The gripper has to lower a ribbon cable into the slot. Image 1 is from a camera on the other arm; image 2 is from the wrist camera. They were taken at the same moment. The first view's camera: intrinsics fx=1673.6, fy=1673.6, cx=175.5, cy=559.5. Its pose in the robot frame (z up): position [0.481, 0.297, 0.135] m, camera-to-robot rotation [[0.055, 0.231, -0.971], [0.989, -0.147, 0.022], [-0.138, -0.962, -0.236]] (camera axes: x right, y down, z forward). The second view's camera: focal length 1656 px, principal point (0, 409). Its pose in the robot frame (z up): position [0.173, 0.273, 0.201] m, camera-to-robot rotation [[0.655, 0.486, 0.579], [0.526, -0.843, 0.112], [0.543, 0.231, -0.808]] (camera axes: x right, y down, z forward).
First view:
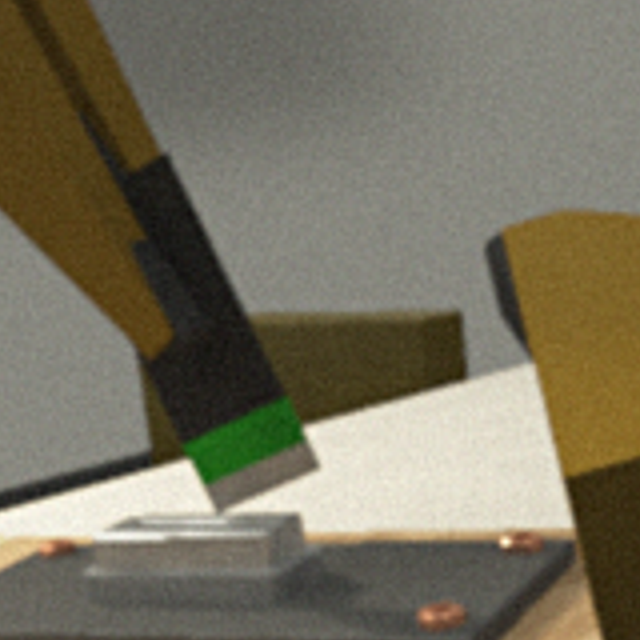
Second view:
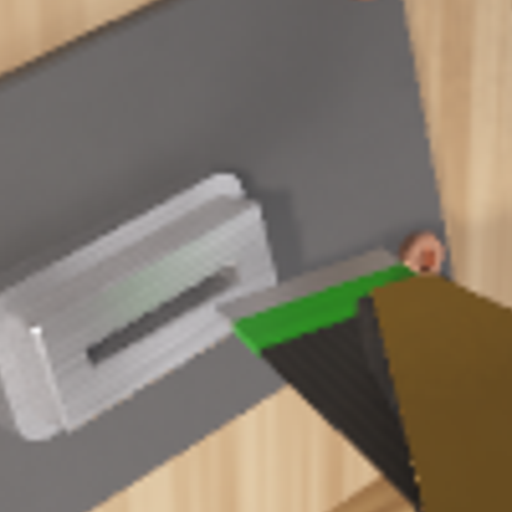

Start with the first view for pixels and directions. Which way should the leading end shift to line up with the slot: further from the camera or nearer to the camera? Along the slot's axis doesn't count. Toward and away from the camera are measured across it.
Further
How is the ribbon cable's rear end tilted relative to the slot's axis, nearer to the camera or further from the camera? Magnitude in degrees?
7° further
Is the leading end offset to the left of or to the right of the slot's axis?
Right
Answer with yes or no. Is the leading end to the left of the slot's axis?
No
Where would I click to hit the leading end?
(268, 492)
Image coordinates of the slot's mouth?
(195, 523)
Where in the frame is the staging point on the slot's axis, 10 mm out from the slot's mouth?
(185, 449)
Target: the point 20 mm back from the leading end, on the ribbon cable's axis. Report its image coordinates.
(198, 350)
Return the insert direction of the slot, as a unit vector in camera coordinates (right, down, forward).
[0.14, 0.96, 0.24]
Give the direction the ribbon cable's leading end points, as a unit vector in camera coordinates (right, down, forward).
[0.45, 0.89, 0.09]
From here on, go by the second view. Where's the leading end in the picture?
(299, 281)
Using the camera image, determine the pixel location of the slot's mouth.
(166, 314)
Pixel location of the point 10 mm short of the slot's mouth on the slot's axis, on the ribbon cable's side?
(239, 336)
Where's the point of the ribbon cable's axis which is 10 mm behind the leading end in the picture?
(347, 321)
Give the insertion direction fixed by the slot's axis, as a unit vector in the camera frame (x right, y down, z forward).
[-0.54, -0.23, 0.81]
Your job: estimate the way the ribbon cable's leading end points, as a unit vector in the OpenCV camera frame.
[-0.25, -0.41, 0.87]
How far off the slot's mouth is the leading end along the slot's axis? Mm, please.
4.3 mm
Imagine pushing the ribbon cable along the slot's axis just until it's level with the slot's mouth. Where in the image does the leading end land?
(268, 273)
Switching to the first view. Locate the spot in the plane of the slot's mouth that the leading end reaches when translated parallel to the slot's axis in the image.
(272, 525)
